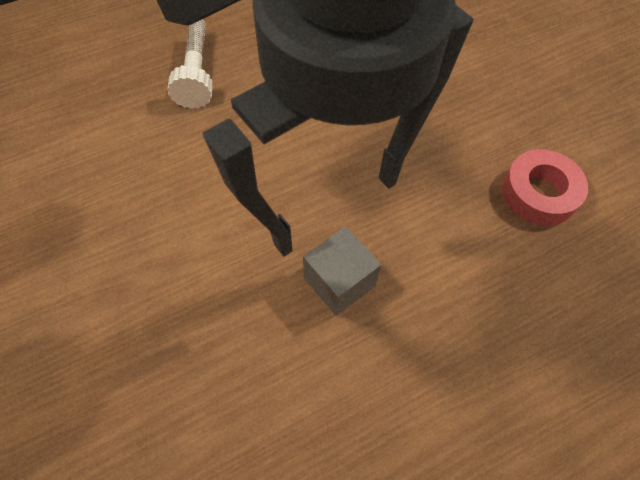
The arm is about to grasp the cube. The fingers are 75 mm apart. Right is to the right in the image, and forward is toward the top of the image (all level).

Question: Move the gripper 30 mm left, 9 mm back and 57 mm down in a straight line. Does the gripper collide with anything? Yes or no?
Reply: Yes
